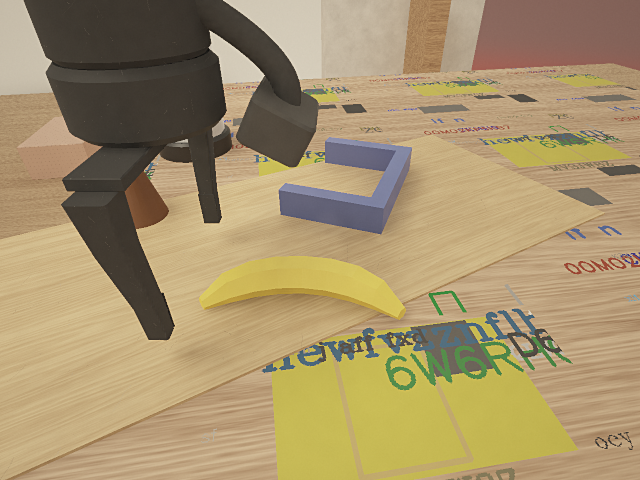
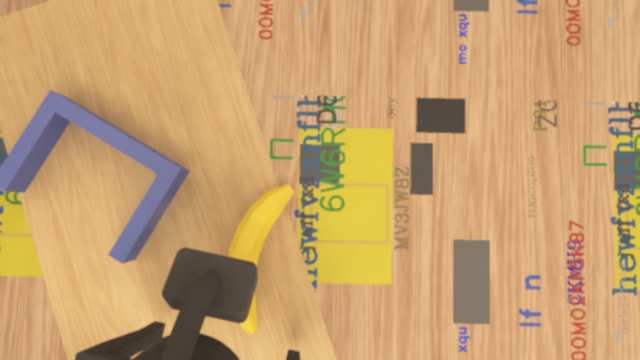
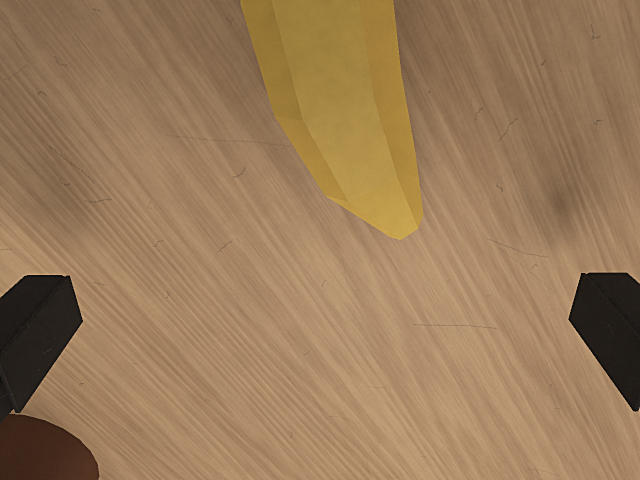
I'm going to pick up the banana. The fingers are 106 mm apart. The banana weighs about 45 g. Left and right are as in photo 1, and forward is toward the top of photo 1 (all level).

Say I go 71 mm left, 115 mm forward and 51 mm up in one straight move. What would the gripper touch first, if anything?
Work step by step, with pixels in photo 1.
Path of the gripper's tip: (192, 266) to (133, 133)
Height above the table: 20 mm to 71 mm
Nothing is in the way.
Answer: Nothing
